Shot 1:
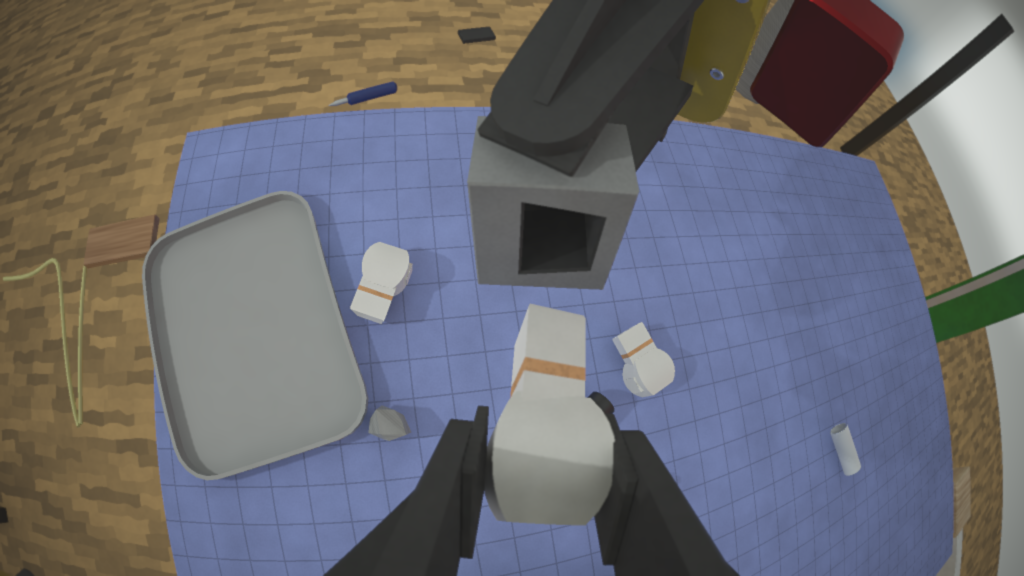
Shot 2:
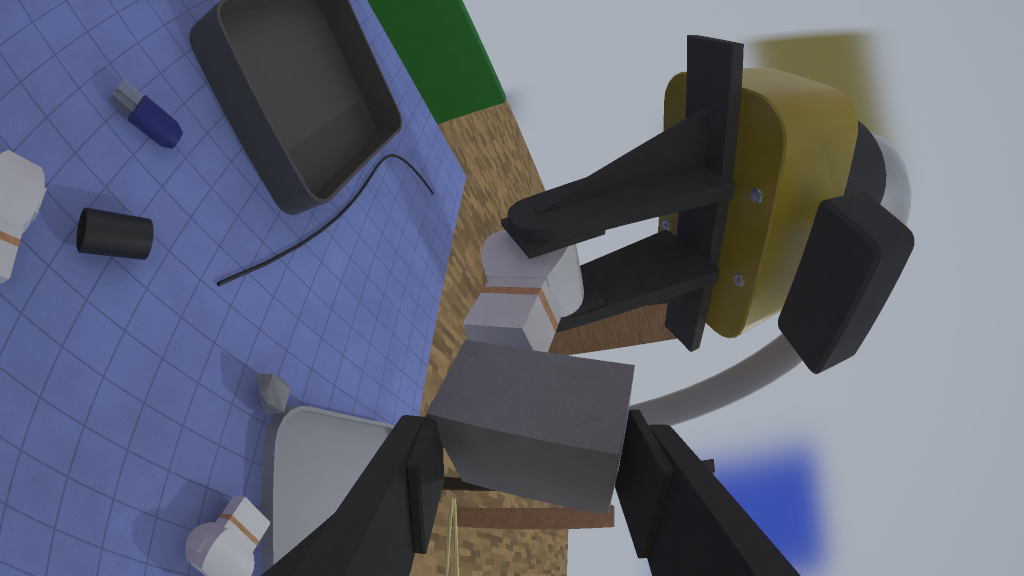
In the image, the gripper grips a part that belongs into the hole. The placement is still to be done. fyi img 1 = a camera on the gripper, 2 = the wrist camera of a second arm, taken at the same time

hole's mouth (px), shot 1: (559, 244)
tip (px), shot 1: (548, 327)
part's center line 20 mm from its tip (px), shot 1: (544, 410)
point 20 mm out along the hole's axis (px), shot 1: (560, 331)
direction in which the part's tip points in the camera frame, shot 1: [0.08, -0.86, 0.51]
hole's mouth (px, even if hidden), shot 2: (553, 389)
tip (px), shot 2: (498, 344)
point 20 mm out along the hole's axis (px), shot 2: (573, 327)
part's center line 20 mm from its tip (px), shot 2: (523, 294)
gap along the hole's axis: 11 mm
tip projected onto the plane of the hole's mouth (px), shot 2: (482, 378)
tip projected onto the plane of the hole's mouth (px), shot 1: (549, 285)
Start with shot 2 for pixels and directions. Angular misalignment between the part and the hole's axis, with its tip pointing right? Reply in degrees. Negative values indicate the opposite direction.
-1
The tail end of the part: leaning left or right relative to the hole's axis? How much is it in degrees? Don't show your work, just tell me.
1 degree right
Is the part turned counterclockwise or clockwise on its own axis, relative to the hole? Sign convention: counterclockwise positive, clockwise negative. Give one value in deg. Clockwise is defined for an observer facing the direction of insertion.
-7
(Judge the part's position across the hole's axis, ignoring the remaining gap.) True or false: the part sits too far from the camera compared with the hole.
True
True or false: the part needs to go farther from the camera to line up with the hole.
False
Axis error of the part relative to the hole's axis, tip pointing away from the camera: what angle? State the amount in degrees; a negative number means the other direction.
-2
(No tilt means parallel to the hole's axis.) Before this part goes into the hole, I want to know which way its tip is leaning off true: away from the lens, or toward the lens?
Toward the lens
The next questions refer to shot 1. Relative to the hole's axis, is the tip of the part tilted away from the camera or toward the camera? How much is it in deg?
1 degree away
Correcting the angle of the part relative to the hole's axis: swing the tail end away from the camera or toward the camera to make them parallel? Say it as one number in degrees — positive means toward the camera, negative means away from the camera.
-1
